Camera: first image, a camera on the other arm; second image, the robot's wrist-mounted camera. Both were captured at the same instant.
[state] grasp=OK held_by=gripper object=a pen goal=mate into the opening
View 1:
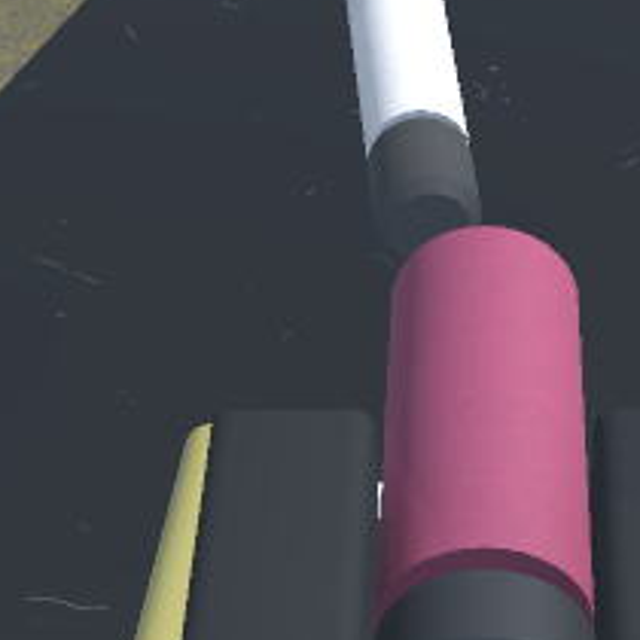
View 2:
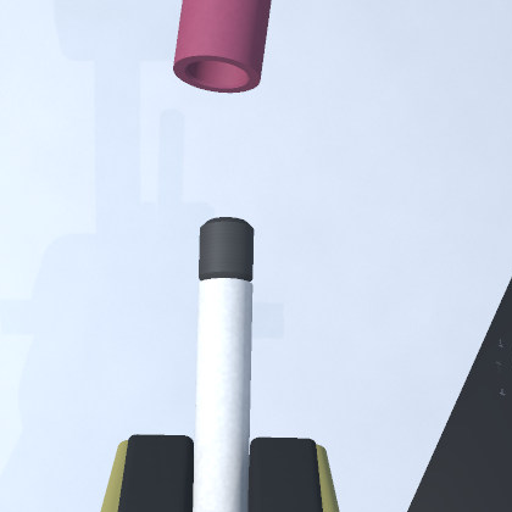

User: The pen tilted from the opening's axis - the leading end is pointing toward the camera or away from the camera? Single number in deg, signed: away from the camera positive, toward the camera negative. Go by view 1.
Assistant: +3
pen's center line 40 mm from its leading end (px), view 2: [221, 480]
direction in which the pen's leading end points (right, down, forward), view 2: [0.02, -1.00, 0.06]
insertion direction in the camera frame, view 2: [0.14, -0.99, 0.00]
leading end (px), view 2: [226, 223]
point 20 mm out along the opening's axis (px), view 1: [484, 146]
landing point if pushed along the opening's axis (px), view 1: [424, 384]
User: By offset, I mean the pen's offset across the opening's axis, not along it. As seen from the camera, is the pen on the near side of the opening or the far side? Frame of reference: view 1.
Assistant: far
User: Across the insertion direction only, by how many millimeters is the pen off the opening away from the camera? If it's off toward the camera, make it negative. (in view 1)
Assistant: +7 mm
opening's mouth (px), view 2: [216, 75]
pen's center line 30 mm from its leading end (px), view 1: [396, 15]
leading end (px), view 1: [429, 226]
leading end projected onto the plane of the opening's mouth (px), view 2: [244, 97]
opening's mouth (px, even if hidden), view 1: [484, 303]
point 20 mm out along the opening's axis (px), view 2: [198, 208]
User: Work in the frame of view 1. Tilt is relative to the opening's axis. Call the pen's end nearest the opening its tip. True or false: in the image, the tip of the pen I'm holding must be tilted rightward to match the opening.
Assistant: False
